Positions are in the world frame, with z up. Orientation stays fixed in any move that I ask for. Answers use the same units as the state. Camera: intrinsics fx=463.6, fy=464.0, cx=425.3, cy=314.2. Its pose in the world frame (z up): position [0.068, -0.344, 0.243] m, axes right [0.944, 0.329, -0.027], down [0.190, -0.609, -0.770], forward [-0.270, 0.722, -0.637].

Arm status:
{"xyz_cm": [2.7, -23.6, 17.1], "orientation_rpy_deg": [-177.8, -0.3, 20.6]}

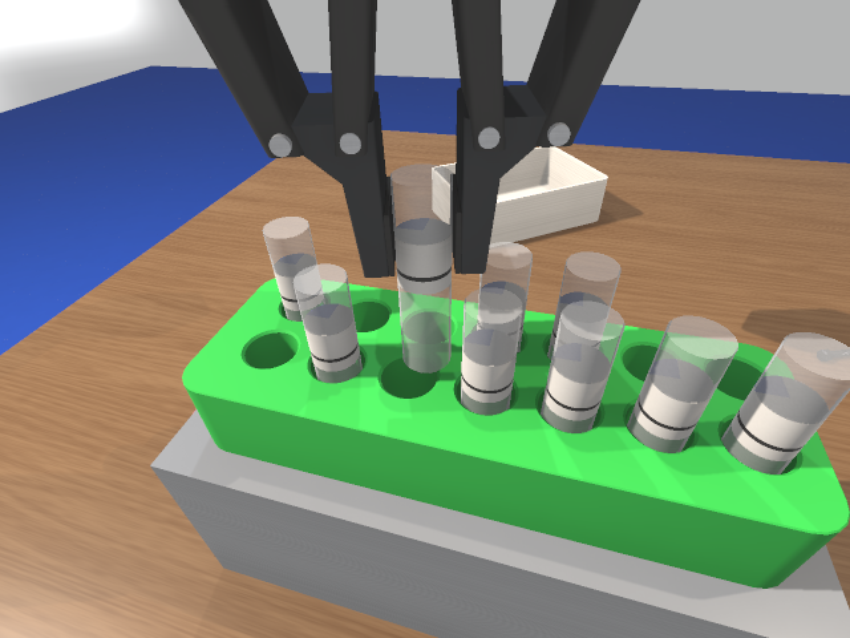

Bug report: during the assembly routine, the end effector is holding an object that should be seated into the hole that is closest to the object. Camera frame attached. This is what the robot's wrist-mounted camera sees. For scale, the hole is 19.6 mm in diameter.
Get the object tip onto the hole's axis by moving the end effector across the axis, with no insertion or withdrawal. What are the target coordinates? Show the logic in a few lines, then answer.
Now at [2.7, -23.6, 17.1]
Move by [-0.4, -0.7, 0.0]
x: 2.7 - 0.4 = 2.3
y: -23.6 - 0.7 = -24.3
z: 17.1 + 0.0 = 17.1
Answer: [2.3, -24.3, 17.1]
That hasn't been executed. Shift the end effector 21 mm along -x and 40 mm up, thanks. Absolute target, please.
[0.6, -23.6, 21.1]
